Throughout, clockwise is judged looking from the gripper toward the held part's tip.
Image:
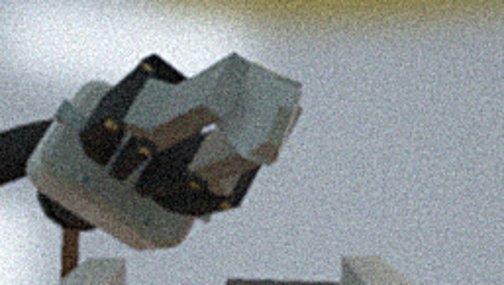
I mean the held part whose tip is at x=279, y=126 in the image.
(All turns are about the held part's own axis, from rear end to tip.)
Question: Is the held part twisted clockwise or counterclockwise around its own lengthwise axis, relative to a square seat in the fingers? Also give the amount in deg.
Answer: 18° clockwise
